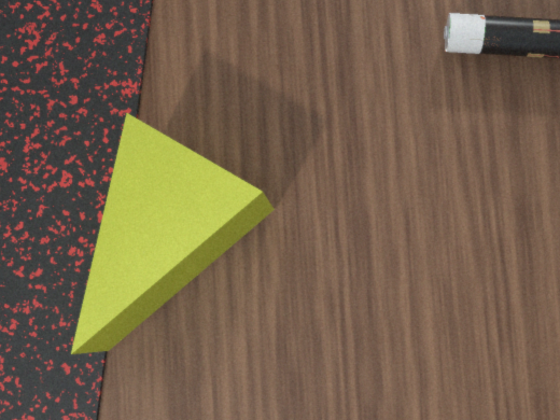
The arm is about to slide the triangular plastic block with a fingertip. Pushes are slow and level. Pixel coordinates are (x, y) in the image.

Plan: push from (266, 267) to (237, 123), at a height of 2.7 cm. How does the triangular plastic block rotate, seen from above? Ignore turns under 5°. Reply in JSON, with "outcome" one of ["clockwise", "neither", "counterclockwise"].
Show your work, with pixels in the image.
In the image, it goes mostly up.
The center of mass is at (168, 226). Projected to the push's height, it's at (164, 224).
The push's line passes right of the center of mass.
Pushing up, right of the center of mass, turns it counterclockwise.
Answer: {"outcome": "counterclockwise"}
